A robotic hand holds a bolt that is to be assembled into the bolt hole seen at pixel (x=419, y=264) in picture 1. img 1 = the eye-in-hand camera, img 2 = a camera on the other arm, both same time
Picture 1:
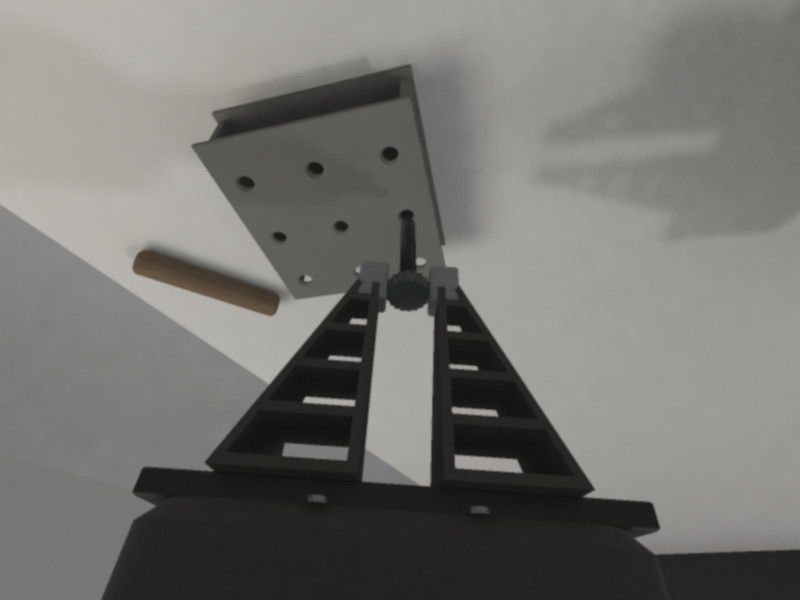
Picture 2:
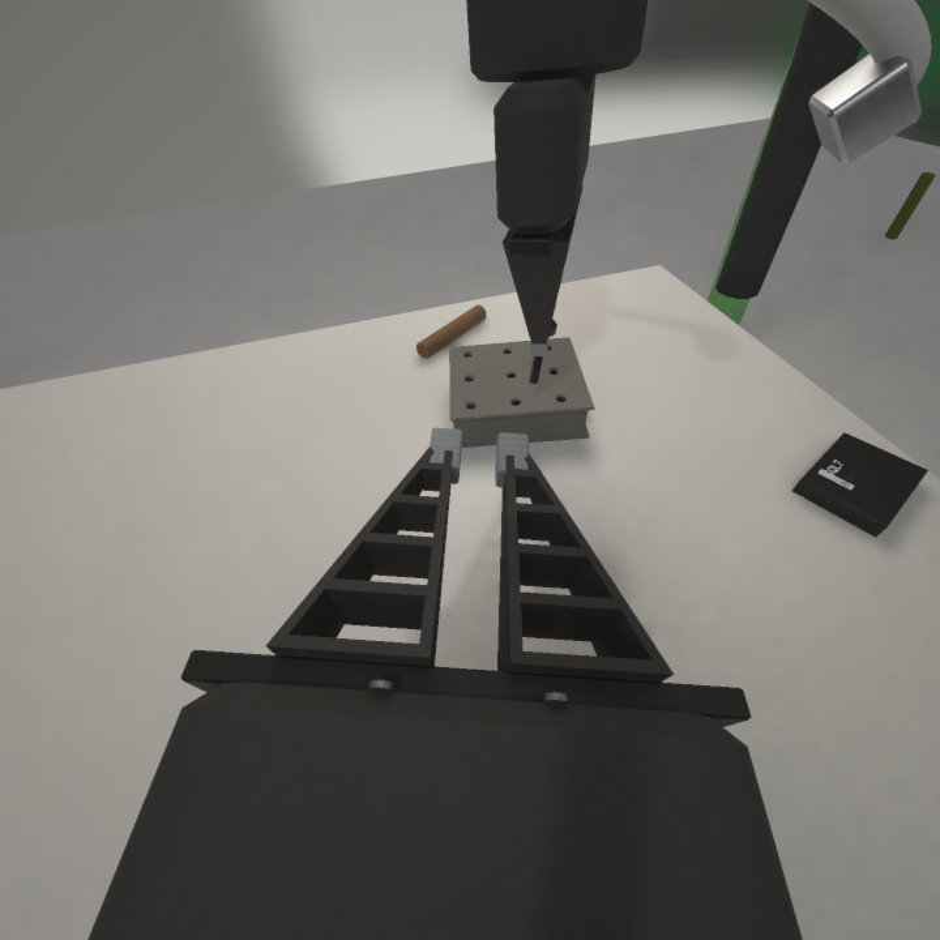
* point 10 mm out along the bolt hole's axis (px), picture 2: (469, 393)
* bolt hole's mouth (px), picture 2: (470, 405)
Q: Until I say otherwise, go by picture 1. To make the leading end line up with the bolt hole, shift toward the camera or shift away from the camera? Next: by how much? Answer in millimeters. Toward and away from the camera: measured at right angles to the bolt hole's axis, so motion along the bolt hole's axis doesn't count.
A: away, 42 mm
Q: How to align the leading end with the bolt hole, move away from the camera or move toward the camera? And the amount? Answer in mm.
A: away, 42 mm
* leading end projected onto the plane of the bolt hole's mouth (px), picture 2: (532, 403)
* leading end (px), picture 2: (533, 381)
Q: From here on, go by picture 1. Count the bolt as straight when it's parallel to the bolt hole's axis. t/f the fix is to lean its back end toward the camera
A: false
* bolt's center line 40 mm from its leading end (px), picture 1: (408, 291)
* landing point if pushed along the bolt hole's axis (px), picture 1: (408, 195)
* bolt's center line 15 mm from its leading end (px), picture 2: (537, 362)
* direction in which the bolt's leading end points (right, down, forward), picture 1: [0.01, -0.70, 0.72]
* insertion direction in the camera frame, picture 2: [0.07, 0.67, 0.74]
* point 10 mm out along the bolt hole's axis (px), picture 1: (420, 278)
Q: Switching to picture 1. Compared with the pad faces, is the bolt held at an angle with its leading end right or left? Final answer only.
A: left
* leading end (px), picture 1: (407, 223)
